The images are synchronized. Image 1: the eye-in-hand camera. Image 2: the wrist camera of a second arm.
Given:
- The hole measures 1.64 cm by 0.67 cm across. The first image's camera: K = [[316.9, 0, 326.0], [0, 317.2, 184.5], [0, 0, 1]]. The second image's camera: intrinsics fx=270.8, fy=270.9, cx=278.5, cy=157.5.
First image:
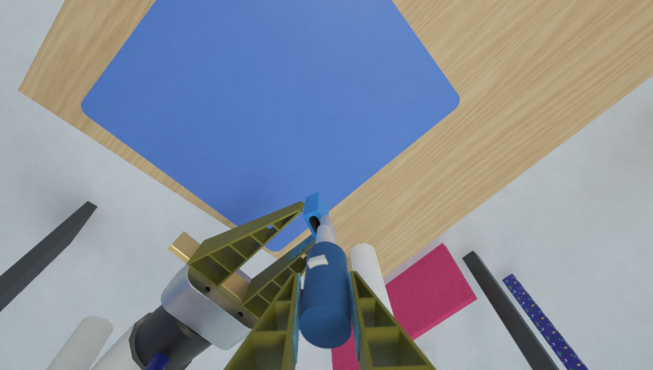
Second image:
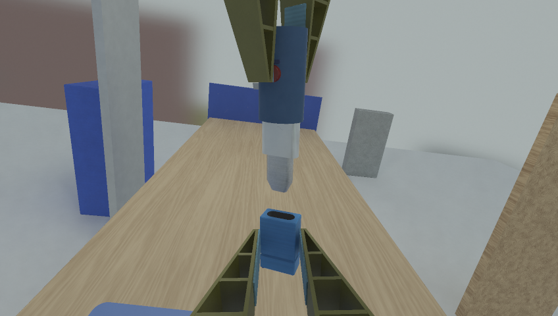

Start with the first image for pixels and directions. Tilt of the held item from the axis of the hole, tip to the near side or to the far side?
near side
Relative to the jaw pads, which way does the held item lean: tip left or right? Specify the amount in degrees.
2.5° right
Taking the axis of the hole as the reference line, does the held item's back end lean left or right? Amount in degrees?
1.4° left
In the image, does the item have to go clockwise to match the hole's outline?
No.
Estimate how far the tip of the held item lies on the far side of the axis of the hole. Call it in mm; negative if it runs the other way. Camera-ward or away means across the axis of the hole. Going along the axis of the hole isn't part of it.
-9.2
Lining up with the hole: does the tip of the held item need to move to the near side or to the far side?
far side
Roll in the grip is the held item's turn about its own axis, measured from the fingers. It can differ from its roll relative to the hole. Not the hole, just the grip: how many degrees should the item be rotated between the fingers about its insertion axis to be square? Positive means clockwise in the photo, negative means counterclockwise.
17.5°
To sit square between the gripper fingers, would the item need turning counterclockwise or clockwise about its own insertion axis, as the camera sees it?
Clockwise
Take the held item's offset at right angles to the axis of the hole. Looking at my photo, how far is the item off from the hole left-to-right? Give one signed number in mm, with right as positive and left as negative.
+8.0 mm
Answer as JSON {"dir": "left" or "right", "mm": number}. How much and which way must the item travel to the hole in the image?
{"dir": "left", "mm": 8.0}
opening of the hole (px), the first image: [316, 225]
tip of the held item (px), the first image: [328, 221]
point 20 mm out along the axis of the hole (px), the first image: [315, 240]
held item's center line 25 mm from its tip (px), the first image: [327, 242]
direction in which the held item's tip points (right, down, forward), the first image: [0.02, -0.40, 0.92]
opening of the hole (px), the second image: [280, 215]
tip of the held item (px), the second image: [279, 190]
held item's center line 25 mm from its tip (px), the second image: [280, 150]
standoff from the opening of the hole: 10.2 mm
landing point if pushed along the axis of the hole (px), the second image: [279, 205]
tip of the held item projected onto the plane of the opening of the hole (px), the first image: [327, 214]
